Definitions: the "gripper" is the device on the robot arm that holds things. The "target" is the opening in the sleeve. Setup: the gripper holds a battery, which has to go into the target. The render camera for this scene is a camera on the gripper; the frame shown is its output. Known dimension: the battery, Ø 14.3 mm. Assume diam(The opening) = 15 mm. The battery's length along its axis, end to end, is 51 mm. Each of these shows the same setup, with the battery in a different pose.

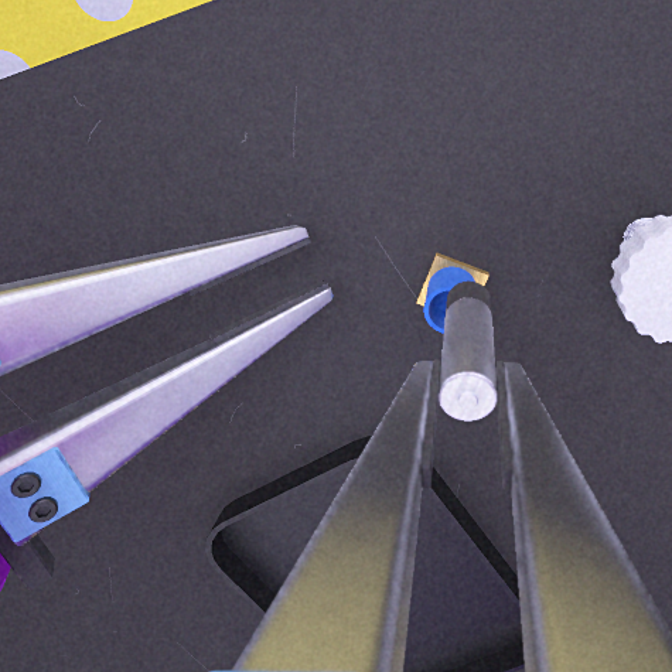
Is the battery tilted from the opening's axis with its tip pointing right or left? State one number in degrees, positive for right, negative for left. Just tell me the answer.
0
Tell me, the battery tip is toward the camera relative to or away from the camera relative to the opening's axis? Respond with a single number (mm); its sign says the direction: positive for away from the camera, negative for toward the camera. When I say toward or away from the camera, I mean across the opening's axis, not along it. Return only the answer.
-6.5

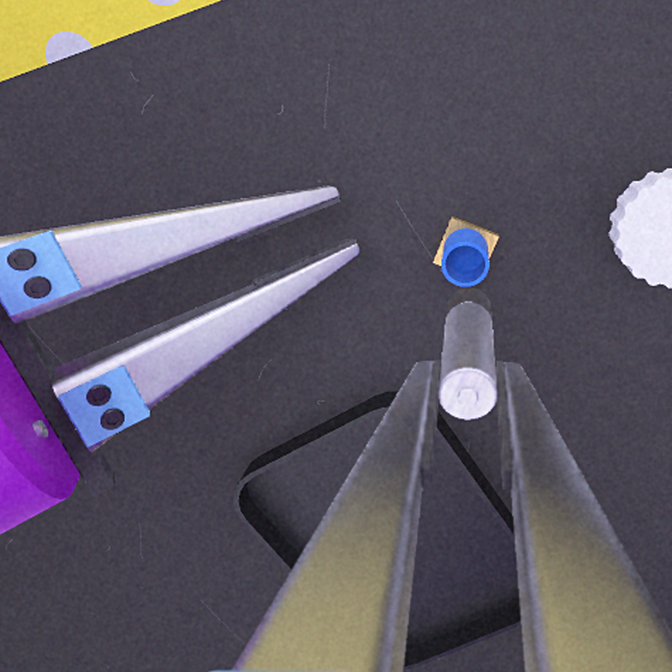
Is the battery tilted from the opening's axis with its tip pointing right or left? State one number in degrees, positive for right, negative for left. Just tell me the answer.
0
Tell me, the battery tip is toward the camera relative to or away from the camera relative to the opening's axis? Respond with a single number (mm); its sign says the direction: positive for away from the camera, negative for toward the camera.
4.1

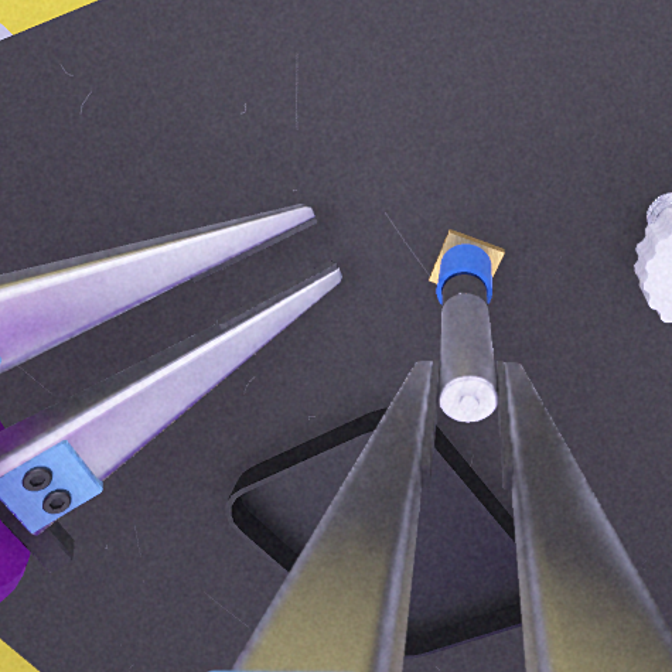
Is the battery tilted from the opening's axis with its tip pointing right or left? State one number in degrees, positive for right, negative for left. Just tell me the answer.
-3
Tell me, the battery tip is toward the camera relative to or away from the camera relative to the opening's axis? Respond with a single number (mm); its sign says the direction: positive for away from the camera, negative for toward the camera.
0.2
